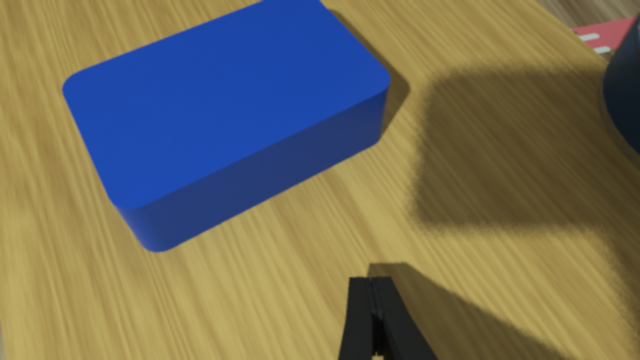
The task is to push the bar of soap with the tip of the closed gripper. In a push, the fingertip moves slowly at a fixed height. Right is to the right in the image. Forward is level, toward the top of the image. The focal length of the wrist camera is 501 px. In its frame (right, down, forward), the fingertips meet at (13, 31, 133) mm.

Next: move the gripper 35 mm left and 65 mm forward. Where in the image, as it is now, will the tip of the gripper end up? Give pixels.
(256, 111)

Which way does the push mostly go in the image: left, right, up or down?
up

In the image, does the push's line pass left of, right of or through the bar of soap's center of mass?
Right of it

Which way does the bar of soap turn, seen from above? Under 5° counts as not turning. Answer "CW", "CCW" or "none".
CCW
